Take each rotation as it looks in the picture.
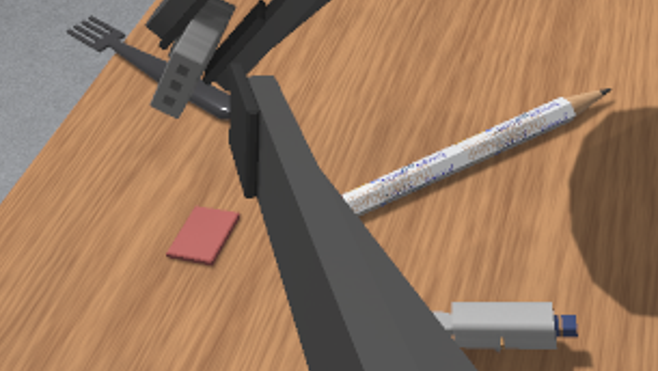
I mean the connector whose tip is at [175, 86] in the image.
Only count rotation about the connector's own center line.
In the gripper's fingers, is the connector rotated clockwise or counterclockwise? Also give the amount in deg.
Counterclockwise, 16°
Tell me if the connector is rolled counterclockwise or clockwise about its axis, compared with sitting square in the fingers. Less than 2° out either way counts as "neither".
Counterclockwise
